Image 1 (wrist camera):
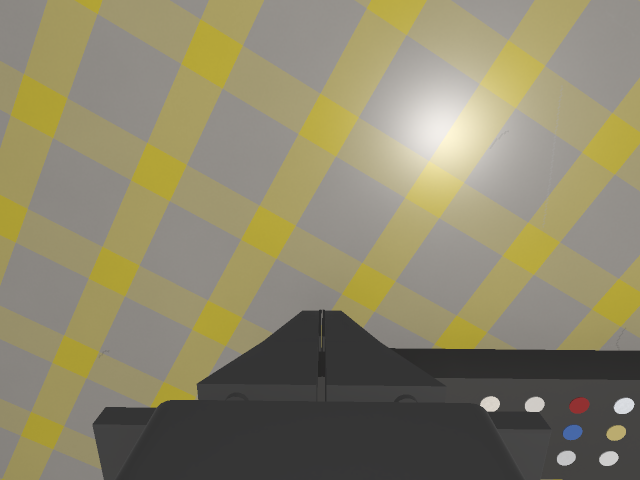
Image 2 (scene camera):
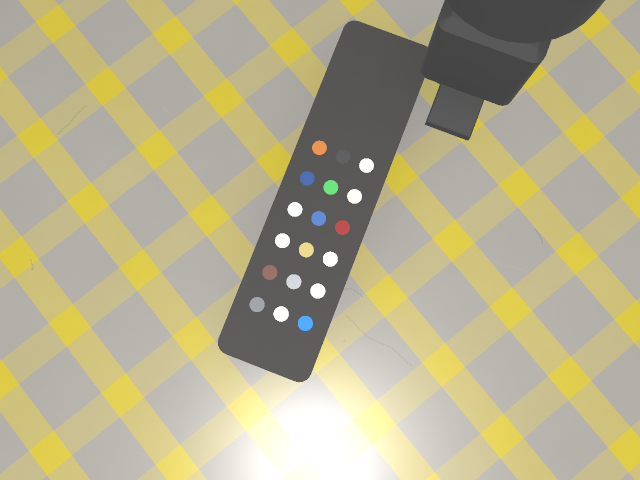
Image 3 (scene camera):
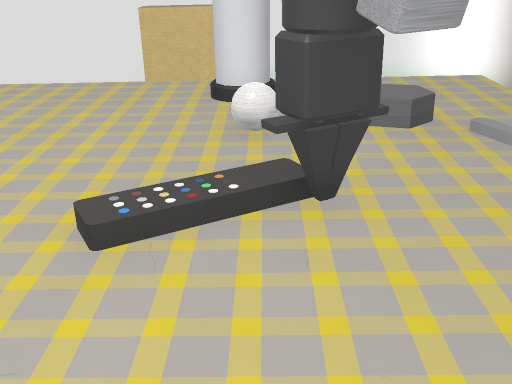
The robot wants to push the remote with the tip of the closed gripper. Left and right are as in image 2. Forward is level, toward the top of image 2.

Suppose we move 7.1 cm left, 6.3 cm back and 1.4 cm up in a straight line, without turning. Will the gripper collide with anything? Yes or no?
Yes
